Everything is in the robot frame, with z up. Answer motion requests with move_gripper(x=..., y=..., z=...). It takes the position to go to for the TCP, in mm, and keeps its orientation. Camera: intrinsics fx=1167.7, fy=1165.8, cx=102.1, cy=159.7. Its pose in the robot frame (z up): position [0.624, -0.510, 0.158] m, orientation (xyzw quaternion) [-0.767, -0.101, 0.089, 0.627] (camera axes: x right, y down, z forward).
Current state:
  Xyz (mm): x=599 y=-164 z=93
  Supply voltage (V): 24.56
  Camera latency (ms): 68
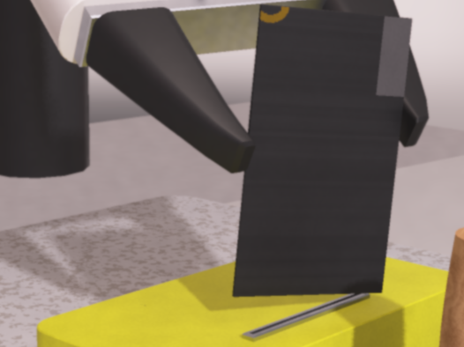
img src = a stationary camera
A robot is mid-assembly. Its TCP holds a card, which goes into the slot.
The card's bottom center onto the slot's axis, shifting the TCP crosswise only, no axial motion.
move_gripper(x=599, y=-164, z=93)

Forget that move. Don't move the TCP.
move_gripper(x=599, y=-164, z=93)
